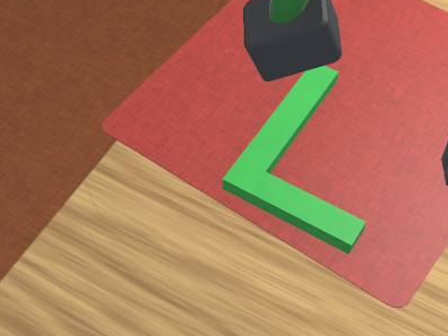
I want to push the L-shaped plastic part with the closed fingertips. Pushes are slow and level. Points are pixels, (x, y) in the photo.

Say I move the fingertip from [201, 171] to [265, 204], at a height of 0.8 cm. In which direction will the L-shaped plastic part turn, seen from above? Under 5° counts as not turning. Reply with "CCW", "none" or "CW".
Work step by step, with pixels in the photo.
In the photo, it goes mostly right.
The center of mass is at [291, 157].
The push's line passes below the center of mass.
Pushing right, below the center of mass, turns it counterclockwise.
Answer: CCW
